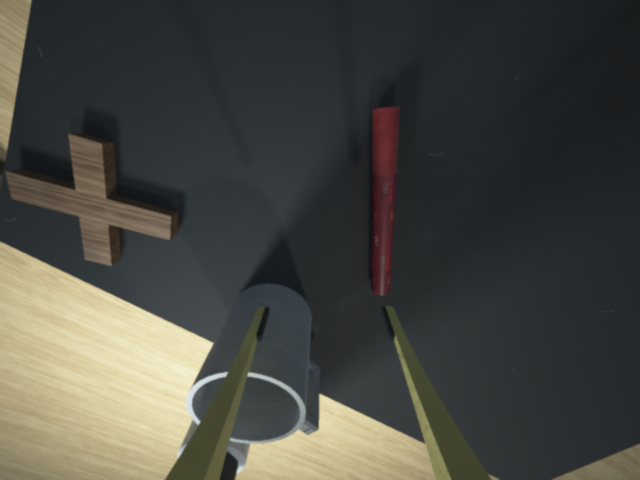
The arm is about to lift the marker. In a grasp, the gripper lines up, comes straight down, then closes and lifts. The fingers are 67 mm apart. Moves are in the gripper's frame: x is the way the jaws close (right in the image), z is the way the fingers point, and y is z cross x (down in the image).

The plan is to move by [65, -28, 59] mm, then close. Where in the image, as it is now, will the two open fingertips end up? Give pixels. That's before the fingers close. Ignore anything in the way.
[365, 227] and [453, 226]

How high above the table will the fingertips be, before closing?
9 mm

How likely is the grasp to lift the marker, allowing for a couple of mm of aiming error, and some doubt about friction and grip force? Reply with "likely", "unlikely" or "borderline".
borderline

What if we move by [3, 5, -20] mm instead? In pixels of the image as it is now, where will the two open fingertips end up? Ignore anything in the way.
[267, 342] and [393, 341]

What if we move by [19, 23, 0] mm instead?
[303, 337] and [408, 336]

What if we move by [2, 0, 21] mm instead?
[277, 288] and [376, 287]

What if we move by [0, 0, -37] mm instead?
[253, 364] and [398, 364]
